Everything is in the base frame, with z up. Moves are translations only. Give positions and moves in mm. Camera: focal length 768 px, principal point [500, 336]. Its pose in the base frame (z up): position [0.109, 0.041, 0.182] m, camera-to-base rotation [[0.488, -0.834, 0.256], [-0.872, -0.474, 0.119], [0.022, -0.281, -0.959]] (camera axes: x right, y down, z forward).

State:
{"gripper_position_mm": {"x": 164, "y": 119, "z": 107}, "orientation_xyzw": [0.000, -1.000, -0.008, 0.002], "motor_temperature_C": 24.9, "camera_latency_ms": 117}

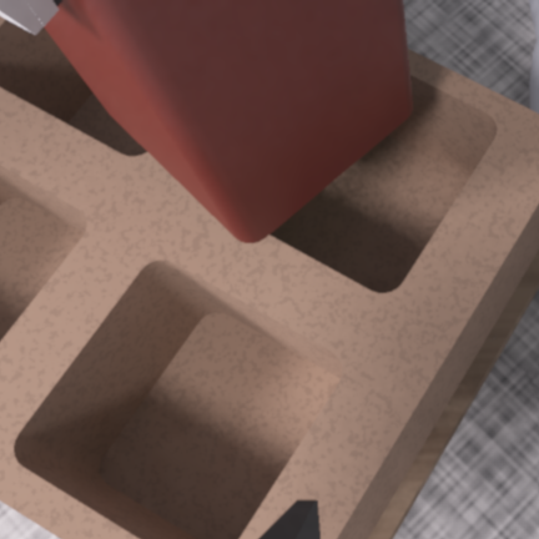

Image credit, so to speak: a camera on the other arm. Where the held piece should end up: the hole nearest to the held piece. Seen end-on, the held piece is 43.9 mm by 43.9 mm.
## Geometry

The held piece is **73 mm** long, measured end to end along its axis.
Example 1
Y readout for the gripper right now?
119 mm
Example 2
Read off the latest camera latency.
117 ms
